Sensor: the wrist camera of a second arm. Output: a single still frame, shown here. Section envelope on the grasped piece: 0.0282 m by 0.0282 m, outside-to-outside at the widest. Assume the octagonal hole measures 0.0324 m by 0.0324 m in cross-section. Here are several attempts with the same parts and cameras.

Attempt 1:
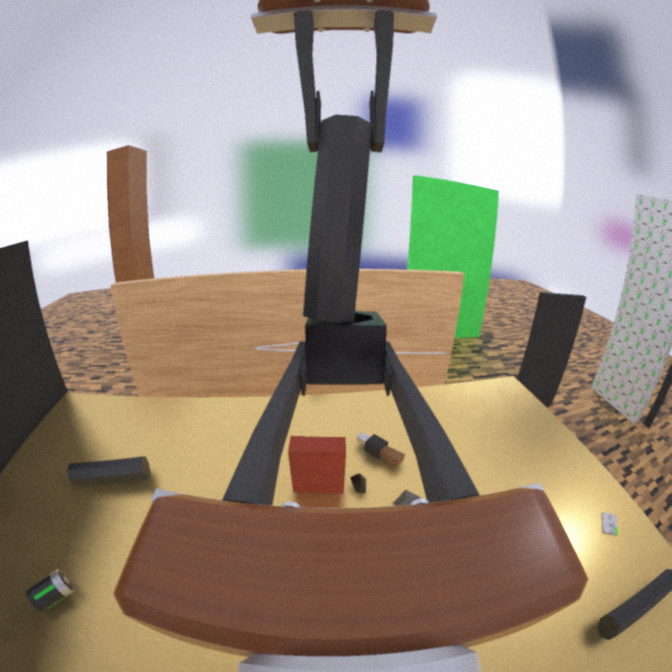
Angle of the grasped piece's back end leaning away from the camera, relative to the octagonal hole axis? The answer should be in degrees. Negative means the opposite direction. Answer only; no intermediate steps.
1
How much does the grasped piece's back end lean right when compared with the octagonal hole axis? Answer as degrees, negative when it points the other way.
5
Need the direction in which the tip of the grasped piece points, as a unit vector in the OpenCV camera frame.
[-0.09, 0.97, 0.24]

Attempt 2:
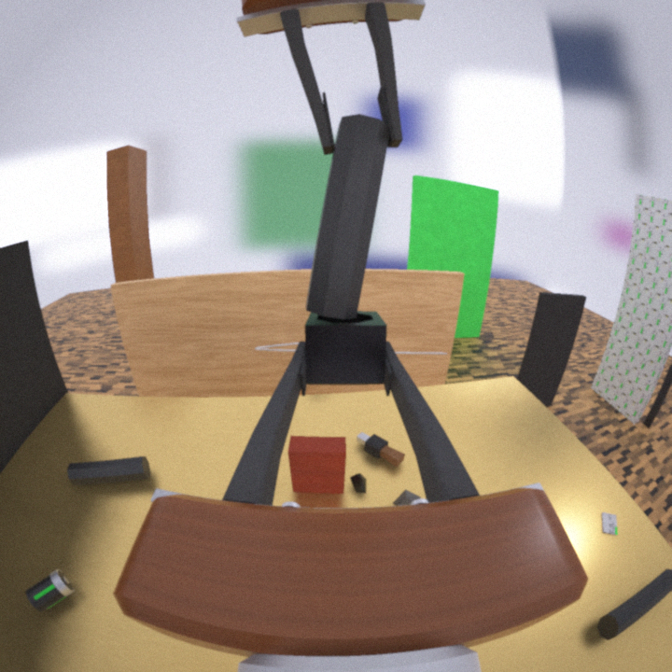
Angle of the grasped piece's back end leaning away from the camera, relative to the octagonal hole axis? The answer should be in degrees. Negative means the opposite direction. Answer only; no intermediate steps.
0
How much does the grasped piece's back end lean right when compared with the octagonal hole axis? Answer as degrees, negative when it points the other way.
10
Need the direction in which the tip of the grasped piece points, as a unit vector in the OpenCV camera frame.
[-0.17, 0.95, 0.24]

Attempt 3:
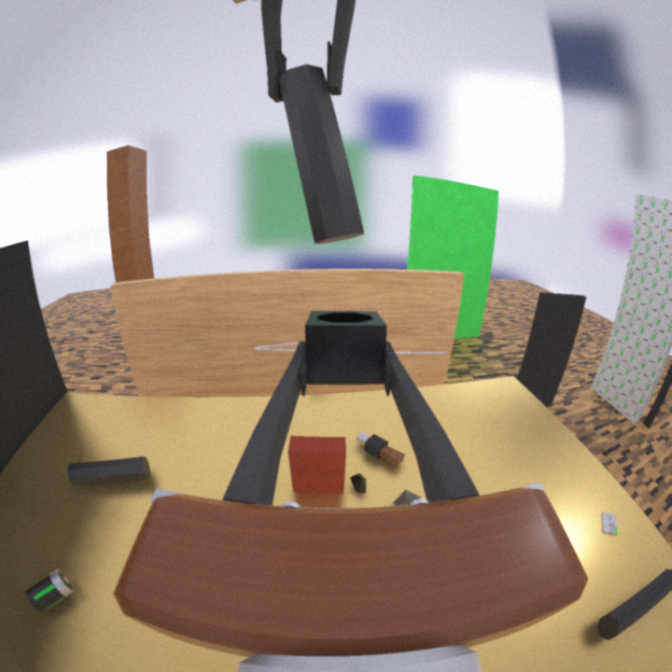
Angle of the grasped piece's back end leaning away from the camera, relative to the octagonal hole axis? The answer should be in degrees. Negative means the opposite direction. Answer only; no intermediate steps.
1
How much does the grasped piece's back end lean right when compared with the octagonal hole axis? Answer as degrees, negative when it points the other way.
-12
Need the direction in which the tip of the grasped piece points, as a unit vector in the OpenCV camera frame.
[0.21, 0.95, 0.23]

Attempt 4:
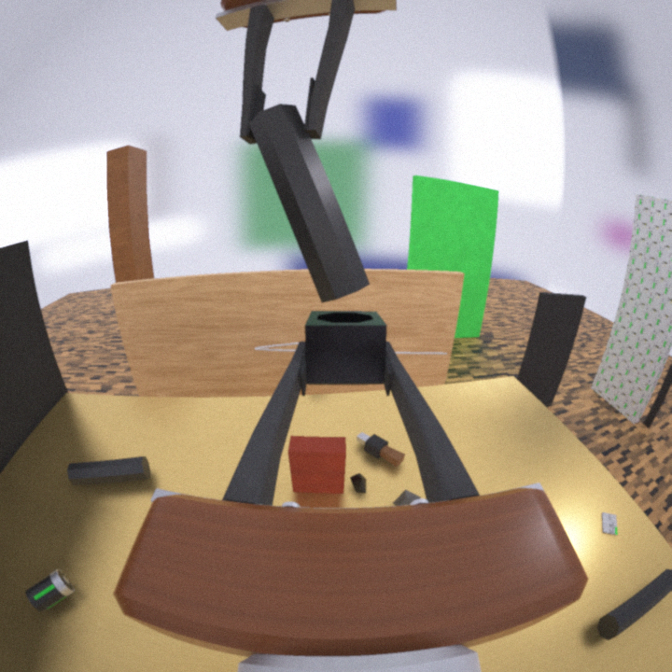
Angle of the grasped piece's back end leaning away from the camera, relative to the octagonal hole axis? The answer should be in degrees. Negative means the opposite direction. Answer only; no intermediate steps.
-2
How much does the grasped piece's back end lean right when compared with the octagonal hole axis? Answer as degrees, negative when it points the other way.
-21
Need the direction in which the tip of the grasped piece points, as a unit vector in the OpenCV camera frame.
[0.36, 0.90, 0.25]

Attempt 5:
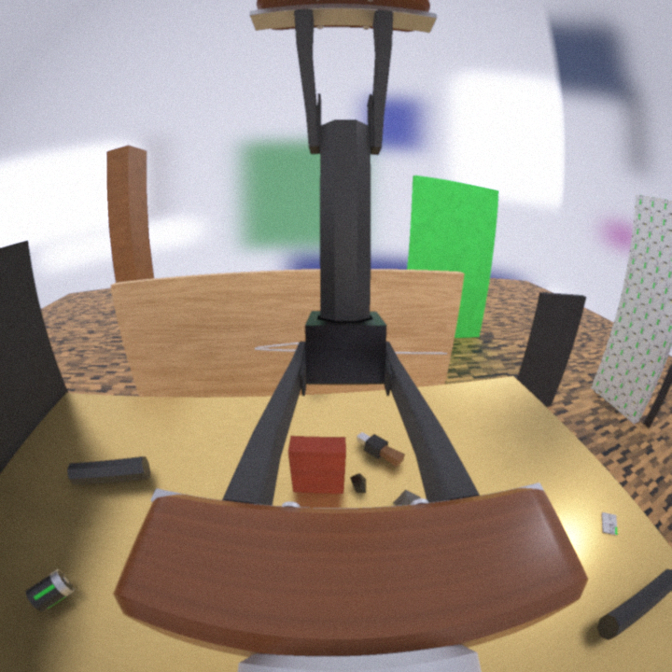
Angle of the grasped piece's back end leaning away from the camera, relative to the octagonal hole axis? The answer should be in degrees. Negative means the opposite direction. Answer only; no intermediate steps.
0
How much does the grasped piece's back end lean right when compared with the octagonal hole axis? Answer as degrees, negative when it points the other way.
0
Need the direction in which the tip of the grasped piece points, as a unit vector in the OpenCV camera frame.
[0.00, 0.97, 0.25]

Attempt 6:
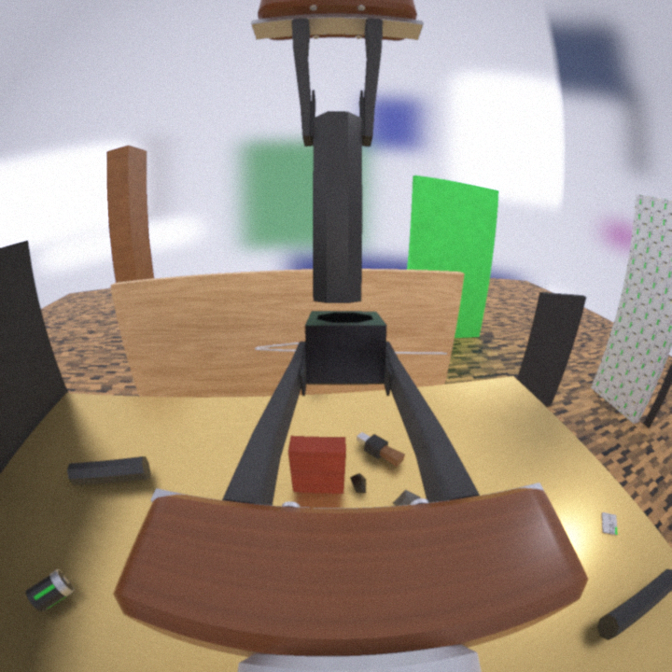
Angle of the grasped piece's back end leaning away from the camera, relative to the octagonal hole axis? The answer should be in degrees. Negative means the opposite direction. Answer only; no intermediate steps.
0
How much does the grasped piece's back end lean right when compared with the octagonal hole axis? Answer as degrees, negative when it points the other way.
0
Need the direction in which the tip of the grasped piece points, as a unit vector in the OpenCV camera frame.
[0.00, 0.97, 0.25]

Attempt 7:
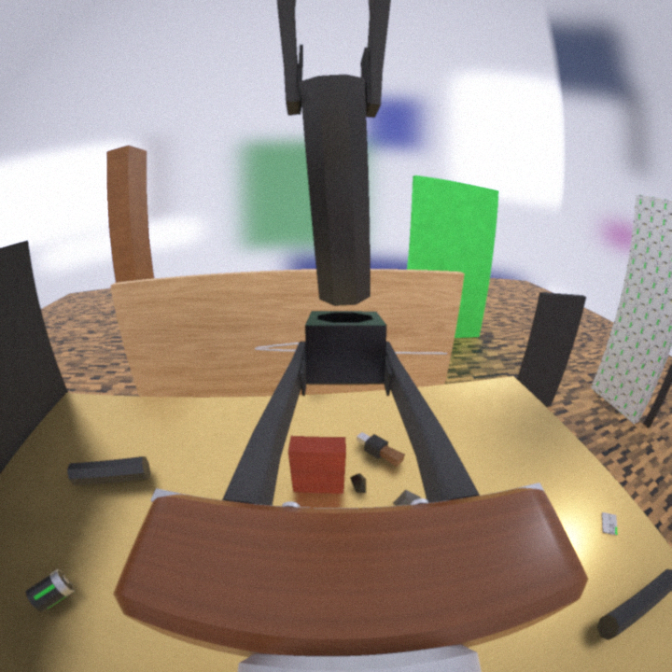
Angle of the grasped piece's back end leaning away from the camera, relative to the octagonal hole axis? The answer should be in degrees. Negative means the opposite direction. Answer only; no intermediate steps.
-21
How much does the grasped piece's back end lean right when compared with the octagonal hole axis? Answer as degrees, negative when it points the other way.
-3
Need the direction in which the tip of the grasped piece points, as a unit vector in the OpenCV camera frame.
[0.06, 0.81, 0.58]

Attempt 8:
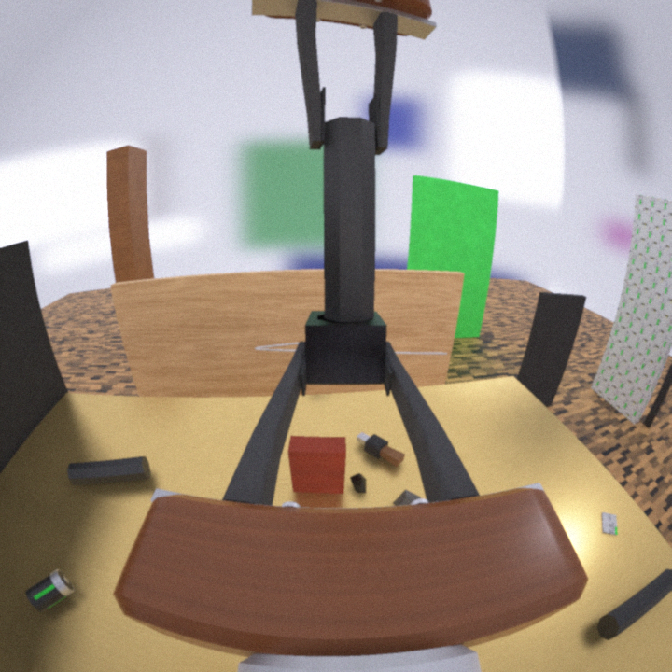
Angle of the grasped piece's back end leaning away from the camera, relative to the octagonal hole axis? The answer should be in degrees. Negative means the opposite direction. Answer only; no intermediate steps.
-3
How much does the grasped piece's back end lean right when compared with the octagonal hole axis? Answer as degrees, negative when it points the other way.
0
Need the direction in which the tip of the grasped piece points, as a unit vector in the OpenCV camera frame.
[0.00, 0.95, 0.30]
